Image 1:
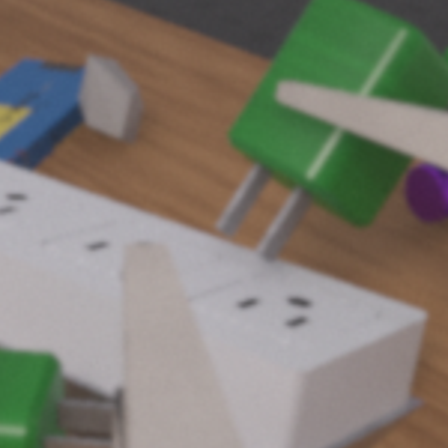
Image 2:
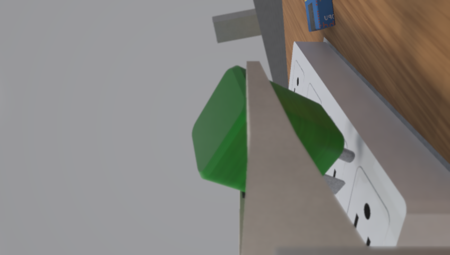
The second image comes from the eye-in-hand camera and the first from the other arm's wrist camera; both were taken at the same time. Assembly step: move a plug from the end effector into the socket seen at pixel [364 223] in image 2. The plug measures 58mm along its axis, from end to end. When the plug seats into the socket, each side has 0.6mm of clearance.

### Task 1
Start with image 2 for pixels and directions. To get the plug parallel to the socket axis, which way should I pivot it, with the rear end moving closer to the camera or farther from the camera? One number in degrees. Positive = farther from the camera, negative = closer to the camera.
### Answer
26

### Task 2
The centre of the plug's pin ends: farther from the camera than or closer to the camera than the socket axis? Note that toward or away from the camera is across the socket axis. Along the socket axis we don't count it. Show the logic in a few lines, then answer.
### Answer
Image 2: tip at [341, 168], socket at [364, 223]
Image 1: tip at [252, 251], socket at [285, 307]
Let g be the gap along the axis, d the offset away from image 2's camera, and s the offset downward in image 2
s ≈ -21.0 mm
In image 2 it looks 6.5 mm out along the axis: 0.93 g + 0.36 d + 0.03 s = 6.5
In image 1 it looks -9.7 mm across the axis (right is positive): -0.99 d + 0.15 s = -9.7
Solving: g = 5.1 mm, d = 6.6 mm
So: farther

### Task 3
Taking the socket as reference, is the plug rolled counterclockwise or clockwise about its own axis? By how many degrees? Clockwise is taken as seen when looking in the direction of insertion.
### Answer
clockwise, 4 deg

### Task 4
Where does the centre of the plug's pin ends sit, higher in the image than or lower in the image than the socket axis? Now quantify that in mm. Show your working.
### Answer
Tip at [341, 168], socket at [364, 223]
Gap along the axis ≈ 5.0 mm
Pushed straight in, it lands at [354, 168]
Its miss has a component of 55.6 px up in the image
Scale that way ≈ 2.65 px/mm
Offset = 55.6 / 2.65 = 21.0 mm
So: higher, 21.0 mm

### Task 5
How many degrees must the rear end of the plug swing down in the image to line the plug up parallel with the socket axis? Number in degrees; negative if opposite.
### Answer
14
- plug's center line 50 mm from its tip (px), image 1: [372, 66]
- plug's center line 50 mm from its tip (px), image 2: [235, 126]
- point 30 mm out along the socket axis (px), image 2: [283, 223]
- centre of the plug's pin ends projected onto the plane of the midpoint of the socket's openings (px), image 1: [249, 272]
